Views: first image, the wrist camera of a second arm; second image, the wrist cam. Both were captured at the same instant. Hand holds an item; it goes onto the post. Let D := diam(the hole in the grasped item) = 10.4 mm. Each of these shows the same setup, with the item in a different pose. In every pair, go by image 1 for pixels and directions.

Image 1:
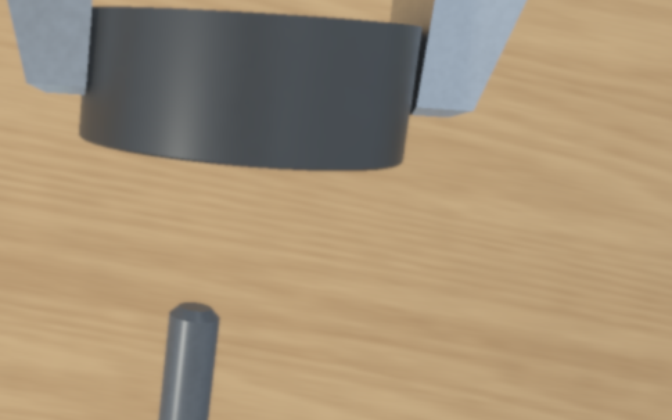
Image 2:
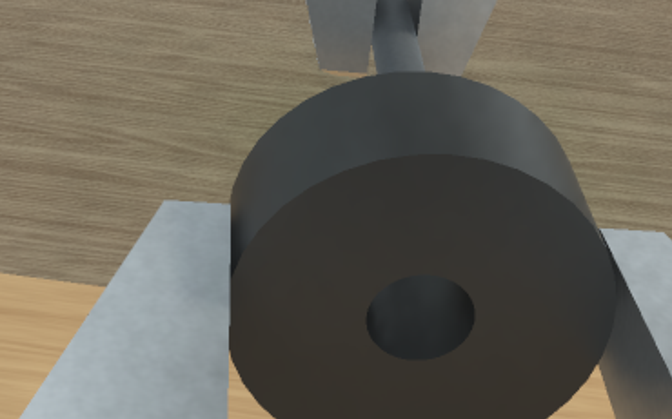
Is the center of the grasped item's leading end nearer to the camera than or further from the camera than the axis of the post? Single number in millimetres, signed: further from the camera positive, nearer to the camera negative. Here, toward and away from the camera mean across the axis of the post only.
+2
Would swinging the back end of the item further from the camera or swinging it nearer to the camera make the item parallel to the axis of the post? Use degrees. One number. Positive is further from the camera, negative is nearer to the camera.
0
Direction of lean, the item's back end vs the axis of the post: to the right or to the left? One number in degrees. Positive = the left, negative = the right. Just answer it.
0
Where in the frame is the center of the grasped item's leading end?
(235, 147)
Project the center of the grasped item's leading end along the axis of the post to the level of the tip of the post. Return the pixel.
(217, 306)

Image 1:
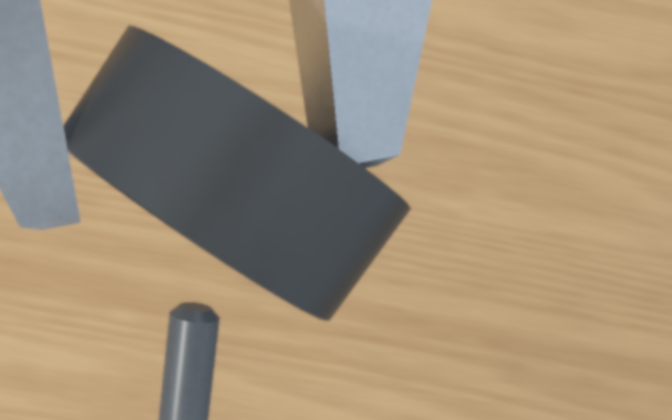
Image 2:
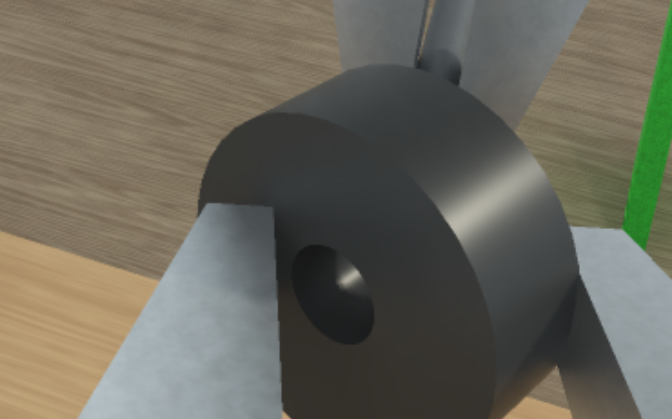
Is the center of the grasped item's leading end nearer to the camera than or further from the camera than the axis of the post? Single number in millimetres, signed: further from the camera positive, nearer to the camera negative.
-4
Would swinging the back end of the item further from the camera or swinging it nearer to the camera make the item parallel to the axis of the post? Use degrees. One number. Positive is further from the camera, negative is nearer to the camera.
-7
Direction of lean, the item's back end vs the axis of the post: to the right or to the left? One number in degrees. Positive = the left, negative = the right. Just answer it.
-28
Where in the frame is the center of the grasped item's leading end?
(190, 226)
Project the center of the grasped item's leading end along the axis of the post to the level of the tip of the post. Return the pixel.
(181, 313)

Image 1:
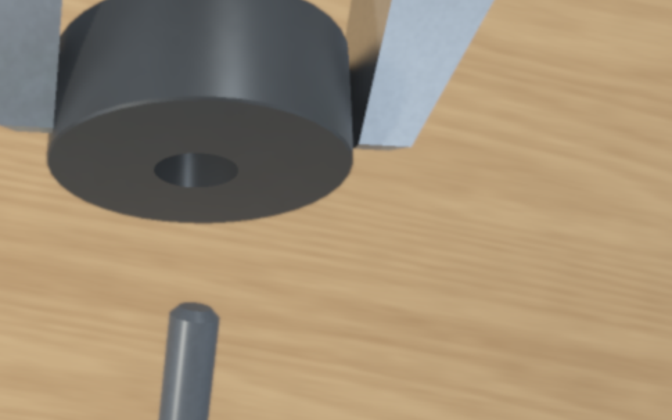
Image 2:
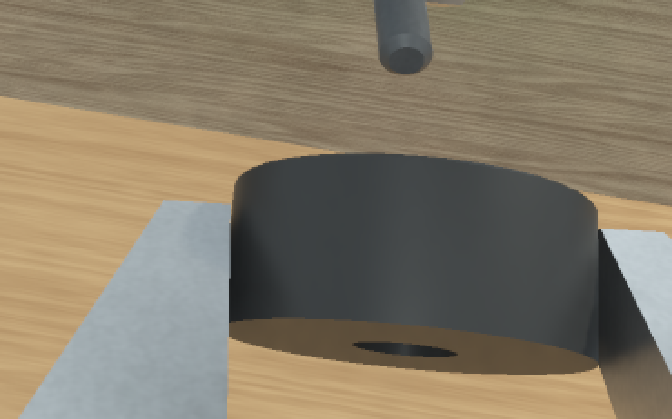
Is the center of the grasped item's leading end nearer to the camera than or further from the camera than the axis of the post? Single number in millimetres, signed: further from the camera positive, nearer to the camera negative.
+6
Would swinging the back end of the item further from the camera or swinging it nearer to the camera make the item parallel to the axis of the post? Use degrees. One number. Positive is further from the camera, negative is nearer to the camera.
-31
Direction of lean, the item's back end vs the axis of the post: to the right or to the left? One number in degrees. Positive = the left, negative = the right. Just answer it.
+5
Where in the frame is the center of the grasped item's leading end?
(195, 170)
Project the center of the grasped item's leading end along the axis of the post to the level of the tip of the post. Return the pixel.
(183, 293)

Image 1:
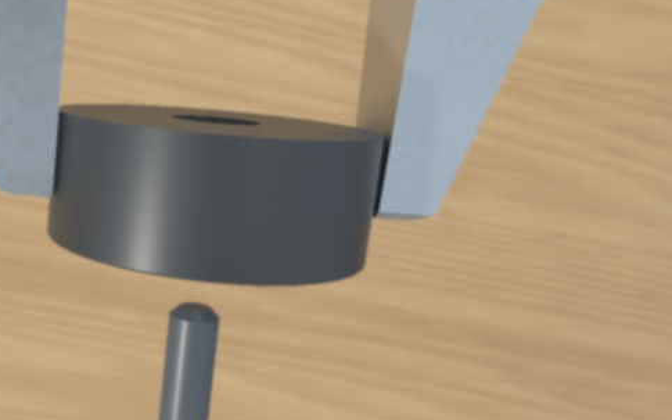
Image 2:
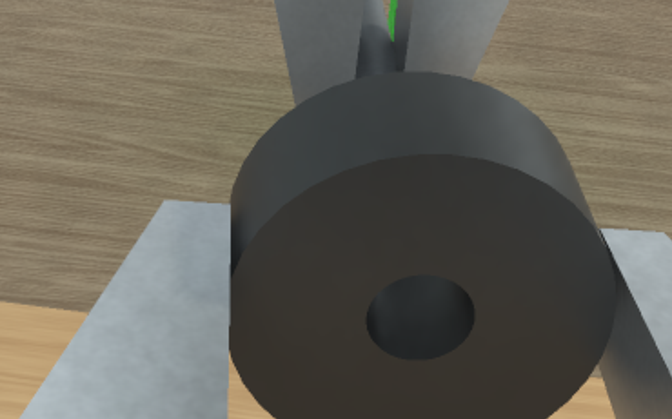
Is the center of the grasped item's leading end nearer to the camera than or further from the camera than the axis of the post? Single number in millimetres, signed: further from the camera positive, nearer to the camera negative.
0
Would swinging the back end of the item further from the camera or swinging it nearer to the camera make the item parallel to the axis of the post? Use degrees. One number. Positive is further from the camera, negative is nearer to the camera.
0
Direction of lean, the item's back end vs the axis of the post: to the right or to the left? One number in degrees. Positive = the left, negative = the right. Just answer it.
0
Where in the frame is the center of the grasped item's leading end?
(202, 244)
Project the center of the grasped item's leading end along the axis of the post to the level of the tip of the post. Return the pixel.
(195, 306)
